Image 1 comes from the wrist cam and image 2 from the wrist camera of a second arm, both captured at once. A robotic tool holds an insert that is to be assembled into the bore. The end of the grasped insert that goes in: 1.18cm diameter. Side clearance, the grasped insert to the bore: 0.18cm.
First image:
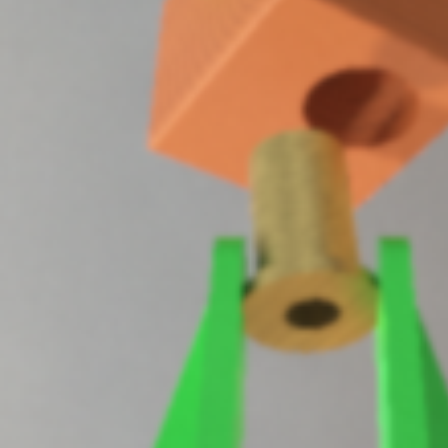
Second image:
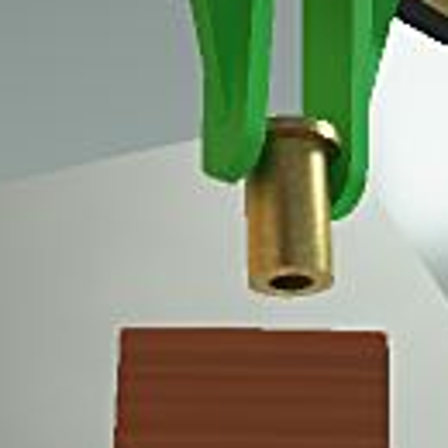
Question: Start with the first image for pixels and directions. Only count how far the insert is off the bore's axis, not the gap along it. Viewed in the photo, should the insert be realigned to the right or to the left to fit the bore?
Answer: Right

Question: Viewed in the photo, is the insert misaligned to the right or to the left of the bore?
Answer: Left

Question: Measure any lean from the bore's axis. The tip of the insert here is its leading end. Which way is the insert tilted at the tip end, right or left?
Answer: Left

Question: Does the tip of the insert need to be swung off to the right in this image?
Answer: Yes.

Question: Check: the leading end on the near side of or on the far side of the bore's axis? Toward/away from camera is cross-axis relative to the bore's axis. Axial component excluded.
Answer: near side
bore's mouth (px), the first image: [361, 109]
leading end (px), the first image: [297, 162]
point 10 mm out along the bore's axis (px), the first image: [365, 167]
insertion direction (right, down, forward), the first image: [-0.02, -0.83, 0.56]
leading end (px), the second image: [291, 282]
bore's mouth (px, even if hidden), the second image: [224, 359]
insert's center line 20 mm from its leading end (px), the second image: [285, 153]
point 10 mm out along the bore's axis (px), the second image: [226, 288]
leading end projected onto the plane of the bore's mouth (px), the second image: [290, 365]
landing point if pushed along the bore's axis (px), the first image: [296, 92]
